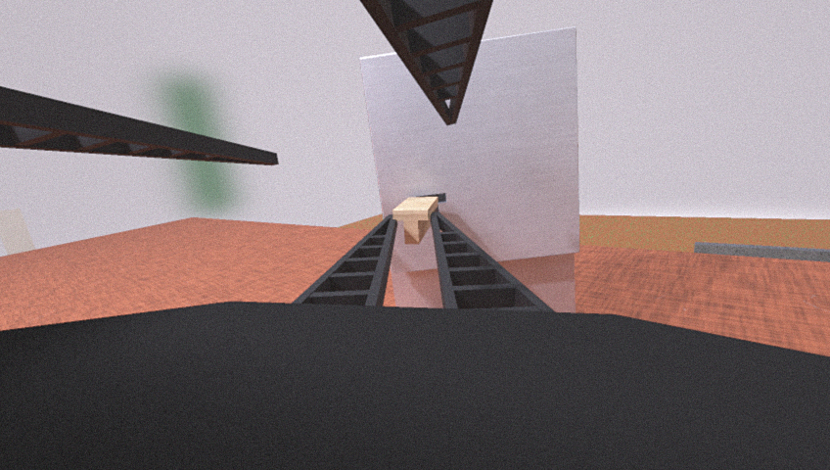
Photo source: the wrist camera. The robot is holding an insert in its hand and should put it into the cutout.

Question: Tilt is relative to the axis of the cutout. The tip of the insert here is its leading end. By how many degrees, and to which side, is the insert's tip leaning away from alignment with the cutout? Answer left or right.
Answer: 10 degrees, right
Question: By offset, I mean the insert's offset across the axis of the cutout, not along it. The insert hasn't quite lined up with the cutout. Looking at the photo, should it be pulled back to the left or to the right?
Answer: It should be pulled back to the right.
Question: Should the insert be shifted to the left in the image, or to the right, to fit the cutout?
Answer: It should be shifted to the right.
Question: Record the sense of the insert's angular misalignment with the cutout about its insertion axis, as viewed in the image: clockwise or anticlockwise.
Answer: clockwise
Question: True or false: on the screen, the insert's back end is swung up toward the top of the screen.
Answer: False
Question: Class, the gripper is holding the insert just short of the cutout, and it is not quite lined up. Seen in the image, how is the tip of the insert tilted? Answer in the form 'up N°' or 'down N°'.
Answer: up 2°
